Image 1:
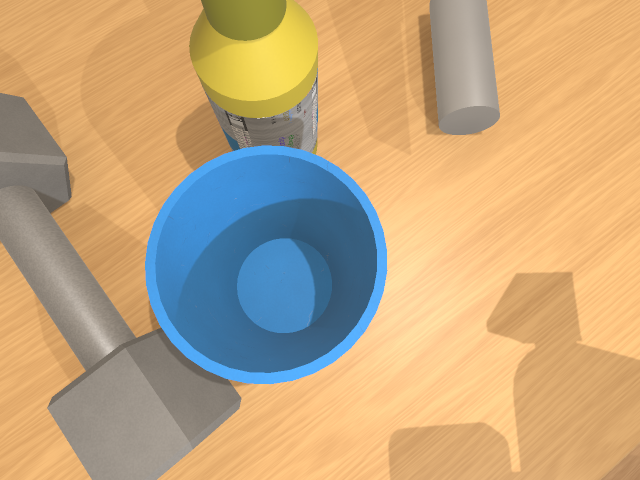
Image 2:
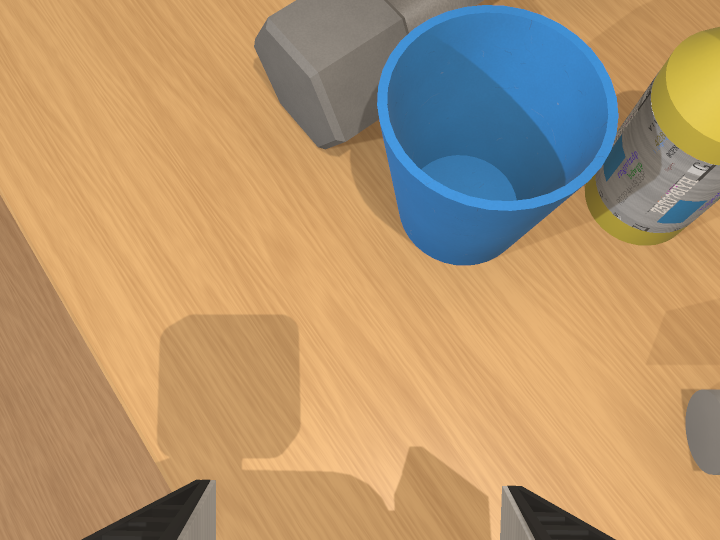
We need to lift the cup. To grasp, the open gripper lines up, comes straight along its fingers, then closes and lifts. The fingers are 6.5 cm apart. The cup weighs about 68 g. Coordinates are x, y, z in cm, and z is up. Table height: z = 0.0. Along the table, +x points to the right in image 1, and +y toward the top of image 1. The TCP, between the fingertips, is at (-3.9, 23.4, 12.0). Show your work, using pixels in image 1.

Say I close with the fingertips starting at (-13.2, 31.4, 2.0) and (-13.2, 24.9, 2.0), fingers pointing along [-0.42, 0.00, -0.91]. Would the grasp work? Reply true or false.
Open fingertips: (365, 215) and (368, 343)
Their height above the table: 2.0 cm
Way in: clear.
Between the pads: nothing. They close 0.3 cm to the side of it.
Answer: false
